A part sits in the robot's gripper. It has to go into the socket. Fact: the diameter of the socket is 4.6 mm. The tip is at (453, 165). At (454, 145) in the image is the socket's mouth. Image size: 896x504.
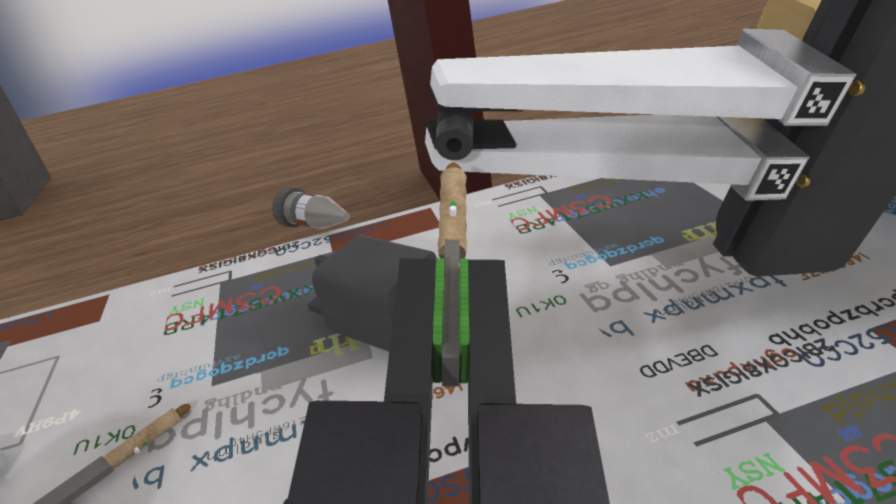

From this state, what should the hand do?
It's lined up and straight, so slide it straight in.
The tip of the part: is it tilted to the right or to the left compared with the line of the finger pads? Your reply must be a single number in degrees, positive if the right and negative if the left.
0
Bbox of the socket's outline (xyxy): [446, 138, 462, 152]
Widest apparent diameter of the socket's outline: 16 px
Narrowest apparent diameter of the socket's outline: 14 px
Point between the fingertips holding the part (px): (451, 278)
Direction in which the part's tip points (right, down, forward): [0.02, -0.66, 0.75]
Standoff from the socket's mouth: 10.1 mm
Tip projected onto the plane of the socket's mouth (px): (454, 145)
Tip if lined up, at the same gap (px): (453, 165)
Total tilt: 1°
